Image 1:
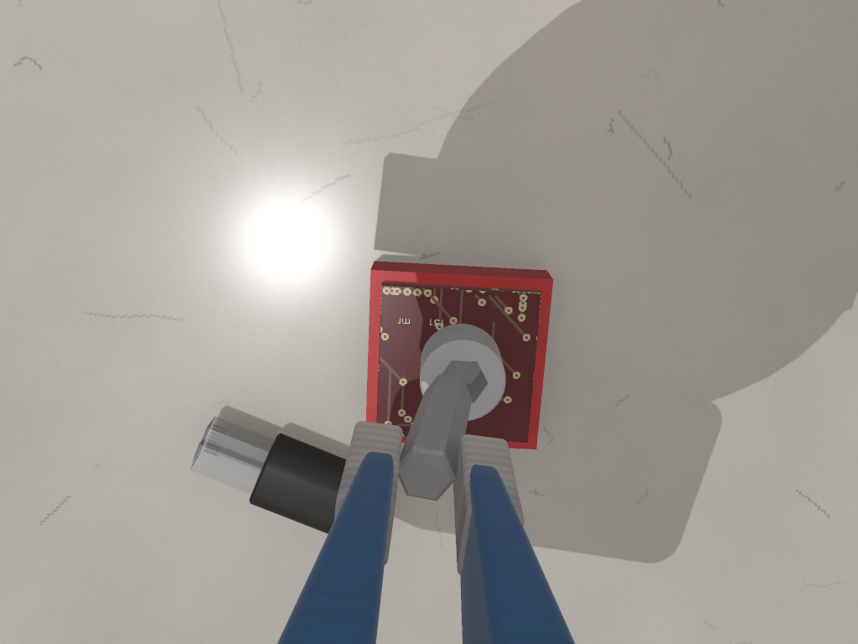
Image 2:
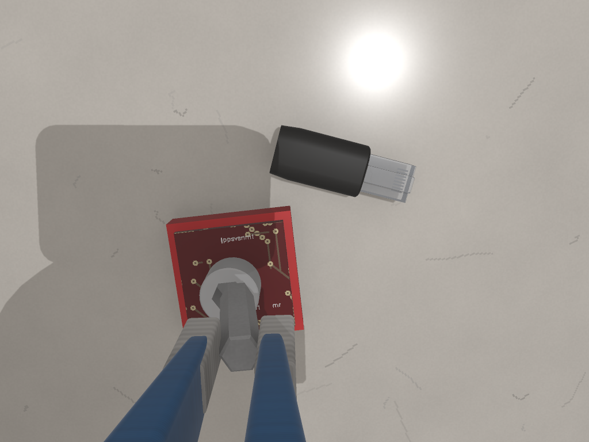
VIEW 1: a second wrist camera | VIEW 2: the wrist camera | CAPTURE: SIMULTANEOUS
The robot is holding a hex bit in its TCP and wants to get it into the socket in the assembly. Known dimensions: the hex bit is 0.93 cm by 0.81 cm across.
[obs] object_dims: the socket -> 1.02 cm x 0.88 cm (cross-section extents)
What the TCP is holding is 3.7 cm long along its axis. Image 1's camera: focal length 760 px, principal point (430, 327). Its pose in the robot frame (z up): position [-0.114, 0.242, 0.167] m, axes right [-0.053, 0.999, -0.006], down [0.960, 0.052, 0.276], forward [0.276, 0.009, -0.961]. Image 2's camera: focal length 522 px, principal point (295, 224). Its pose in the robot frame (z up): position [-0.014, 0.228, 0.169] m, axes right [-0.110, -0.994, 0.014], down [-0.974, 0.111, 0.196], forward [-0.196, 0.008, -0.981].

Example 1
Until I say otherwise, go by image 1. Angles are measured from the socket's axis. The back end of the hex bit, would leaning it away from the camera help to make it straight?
Yes
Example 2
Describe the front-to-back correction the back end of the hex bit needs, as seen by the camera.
Leaning away from the camera
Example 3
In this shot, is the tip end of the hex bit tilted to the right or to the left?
It's tilted to the right.
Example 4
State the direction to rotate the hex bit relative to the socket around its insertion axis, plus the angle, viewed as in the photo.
counterclockwise, 5°
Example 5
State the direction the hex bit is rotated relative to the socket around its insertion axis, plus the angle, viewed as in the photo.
clockwise, 5°
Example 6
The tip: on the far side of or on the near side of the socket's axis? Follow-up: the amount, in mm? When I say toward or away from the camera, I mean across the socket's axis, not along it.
0.9 mm to the far side
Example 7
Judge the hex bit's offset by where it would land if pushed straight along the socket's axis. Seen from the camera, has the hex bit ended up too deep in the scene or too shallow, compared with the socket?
Too deep
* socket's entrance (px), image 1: (462, 381)
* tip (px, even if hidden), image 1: (448, 394)
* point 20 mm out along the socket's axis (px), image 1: (466, 421)
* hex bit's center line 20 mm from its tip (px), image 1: (437, 432)
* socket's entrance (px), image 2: (229, 297)
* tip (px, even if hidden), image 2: (236, 296)
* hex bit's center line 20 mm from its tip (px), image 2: (238, 324)
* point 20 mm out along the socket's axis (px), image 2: (220, 323)
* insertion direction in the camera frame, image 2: [-0.01, -0.20, 0.98]
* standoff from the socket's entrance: 3.9 mm
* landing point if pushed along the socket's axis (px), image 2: (238, 291)
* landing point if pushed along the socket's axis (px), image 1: (448, 387)
